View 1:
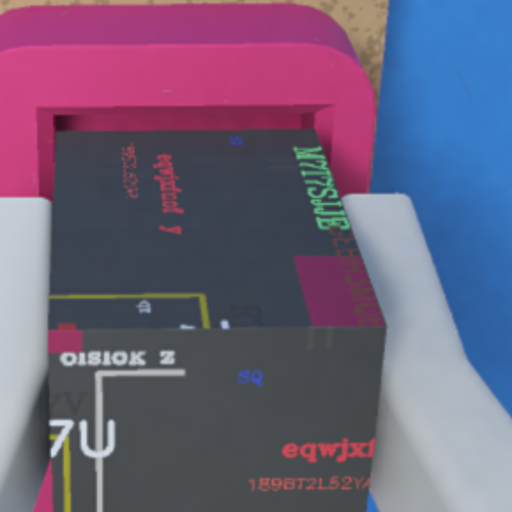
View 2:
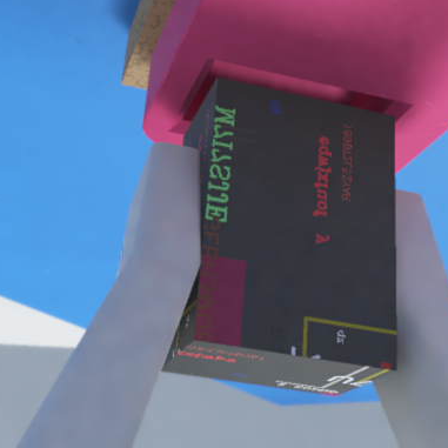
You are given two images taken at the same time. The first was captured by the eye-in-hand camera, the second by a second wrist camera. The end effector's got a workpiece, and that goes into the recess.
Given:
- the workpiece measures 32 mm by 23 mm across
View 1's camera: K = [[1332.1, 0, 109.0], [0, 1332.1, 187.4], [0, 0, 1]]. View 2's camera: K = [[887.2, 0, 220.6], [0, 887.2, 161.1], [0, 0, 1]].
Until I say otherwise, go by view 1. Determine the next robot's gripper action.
It's lined up and straight, so guide it straight in.
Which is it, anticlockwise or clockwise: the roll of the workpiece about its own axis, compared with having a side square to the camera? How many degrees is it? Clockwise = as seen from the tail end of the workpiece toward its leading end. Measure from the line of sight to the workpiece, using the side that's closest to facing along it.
clockwise, 8.2 degrees
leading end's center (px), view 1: (183, 211)
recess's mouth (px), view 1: (183, 205)
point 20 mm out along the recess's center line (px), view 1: (194, 287)
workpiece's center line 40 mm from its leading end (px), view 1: (210, 401)
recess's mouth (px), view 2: (284, 118)
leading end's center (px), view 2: (284, 126)
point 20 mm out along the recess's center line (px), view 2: (279, 221)
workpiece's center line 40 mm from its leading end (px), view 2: (273, 345)
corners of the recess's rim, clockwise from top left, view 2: (216, 66), (398, 107), (342, 162), (180, 129)
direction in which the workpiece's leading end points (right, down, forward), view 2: [0.08, -0.90, 0.43]
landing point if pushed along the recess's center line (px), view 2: (285, 118)
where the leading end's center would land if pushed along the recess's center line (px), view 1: (182, 205)
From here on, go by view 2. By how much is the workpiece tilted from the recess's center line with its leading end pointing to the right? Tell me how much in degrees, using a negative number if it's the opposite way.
0.0
